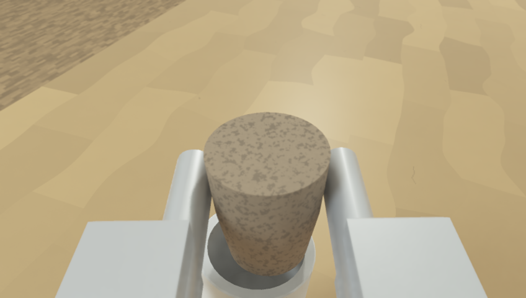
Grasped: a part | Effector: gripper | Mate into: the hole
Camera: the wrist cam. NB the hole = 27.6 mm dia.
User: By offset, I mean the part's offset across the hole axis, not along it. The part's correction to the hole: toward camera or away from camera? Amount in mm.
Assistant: Toward camera, 1 mm.

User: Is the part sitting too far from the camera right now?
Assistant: Yes

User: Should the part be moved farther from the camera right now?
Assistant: No

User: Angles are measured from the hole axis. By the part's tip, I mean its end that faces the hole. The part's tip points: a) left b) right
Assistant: b

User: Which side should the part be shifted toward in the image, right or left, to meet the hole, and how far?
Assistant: Left, 3 mm

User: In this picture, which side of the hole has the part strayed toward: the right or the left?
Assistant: It has strayed toward the right.

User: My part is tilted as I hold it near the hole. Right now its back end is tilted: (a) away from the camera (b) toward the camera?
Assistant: b
